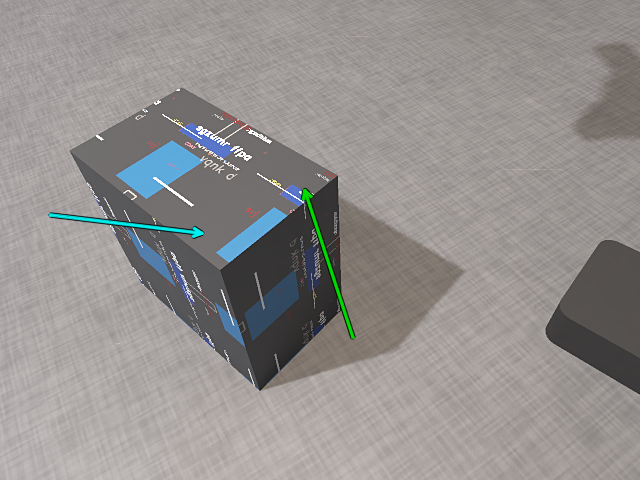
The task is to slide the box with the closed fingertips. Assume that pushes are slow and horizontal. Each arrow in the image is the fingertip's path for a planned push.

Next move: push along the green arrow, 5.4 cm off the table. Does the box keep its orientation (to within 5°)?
No.

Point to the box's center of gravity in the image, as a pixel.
(220, 238)
